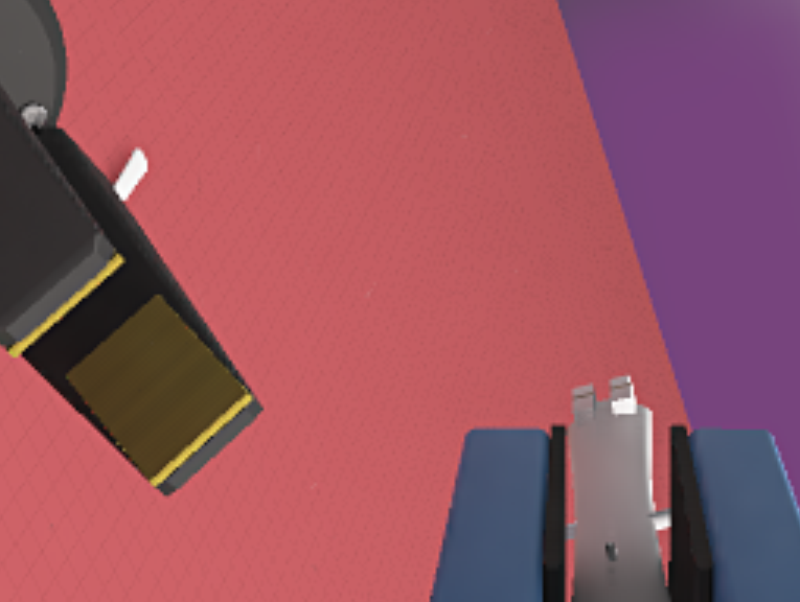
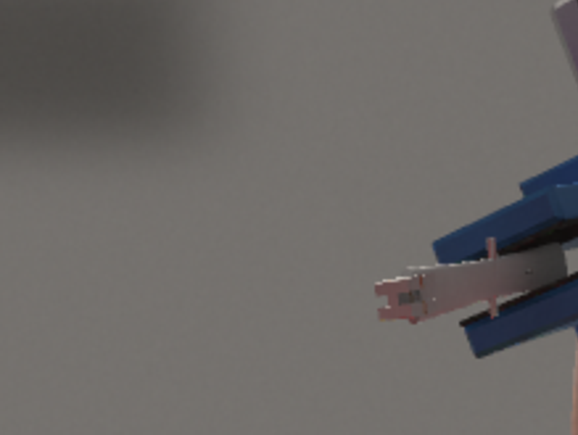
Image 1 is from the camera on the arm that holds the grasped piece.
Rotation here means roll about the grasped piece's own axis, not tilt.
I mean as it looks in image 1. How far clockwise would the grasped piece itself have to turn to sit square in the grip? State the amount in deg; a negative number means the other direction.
15

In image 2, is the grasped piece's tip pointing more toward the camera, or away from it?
toward

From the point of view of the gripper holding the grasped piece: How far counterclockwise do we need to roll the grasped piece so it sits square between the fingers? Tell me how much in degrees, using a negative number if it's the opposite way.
-15
